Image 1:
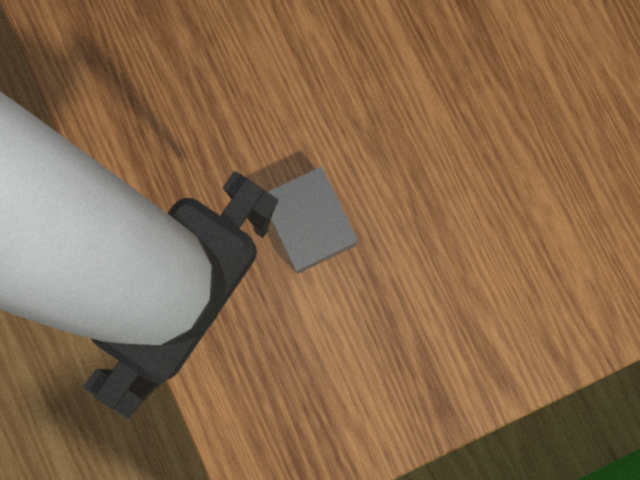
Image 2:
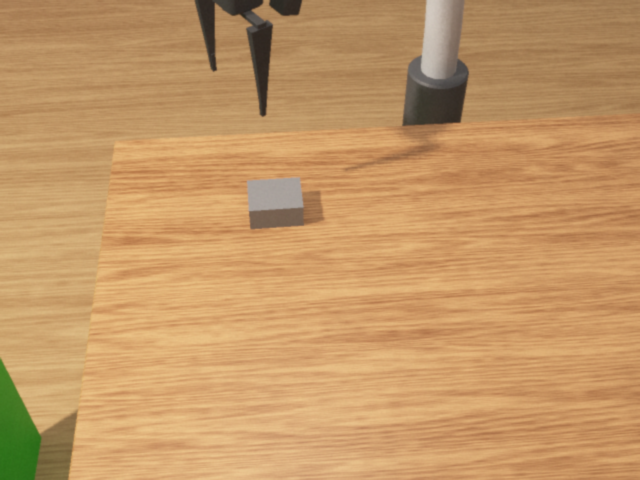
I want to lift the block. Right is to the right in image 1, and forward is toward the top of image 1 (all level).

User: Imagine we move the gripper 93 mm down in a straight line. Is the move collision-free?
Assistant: Yes.
